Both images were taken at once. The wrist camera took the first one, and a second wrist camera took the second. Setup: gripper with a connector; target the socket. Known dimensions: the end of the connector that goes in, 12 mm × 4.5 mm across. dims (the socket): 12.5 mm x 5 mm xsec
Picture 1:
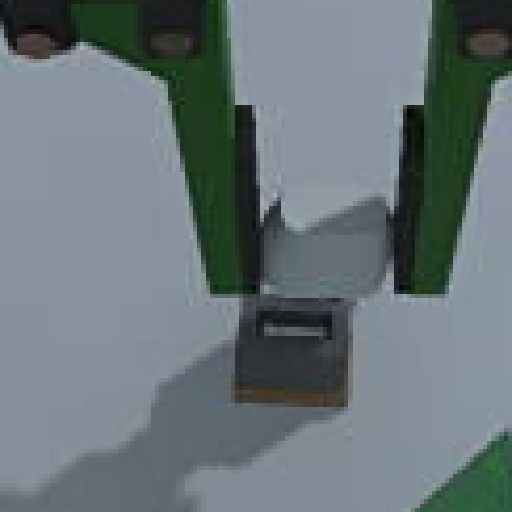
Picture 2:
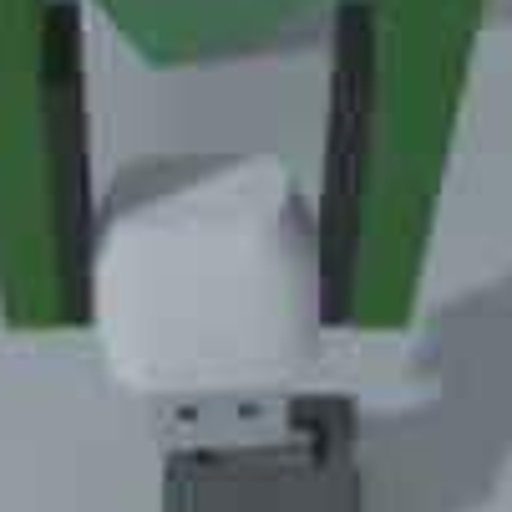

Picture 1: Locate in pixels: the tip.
(317, 299)

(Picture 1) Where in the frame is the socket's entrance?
(294, 324)

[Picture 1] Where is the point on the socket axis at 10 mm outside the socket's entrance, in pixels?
(296, 296)

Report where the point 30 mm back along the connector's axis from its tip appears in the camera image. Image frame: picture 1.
(332, 216)

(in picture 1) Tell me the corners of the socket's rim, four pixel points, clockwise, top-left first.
(257, 308), (334, 312), (333, 340), (254, 335)

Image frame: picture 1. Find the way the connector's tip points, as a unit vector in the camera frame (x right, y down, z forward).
[-0.07, 0.36, 0.93]

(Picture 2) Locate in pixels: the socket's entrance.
(260, 440)

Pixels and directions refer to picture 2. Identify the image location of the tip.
(222, 429)

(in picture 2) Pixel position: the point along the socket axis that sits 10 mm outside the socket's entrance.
(259, 381)

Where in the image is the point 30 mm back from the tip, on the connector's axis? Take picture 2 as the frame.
(199, 210)

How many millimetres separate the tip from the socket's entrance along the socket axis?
5.2 mm

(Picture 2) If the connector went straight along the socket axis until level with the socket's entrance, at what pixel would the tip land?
(224, 458)

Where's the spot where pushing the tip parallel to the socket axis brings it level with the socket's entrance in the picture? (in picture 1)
(315, 313)

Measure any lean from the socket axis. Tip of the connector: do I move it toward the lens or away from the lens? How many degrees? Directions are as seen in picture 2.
Away from the lens, 4.0°

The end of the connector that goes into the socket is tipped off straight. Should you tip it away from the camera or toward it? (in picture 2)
away

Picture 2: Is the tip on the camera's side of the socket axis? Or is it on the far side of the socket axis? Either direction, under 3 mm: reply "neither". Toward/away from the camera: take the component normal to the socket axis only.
neither

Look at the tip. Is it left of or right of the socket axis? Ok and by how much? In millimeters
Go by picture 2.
Left, 3.4 mm

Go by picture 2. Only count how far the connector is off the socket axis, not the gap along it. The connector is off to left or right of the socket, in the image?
Left

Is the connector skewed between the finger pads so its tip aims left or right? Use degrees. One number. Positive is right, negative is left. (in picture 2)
4.2

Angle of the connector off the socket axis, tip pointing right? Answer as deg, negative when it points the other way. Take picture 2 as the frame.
2.1

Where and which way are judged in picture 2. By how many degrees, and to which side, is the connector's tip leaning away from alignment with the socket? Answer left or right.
2.1 degrees, right
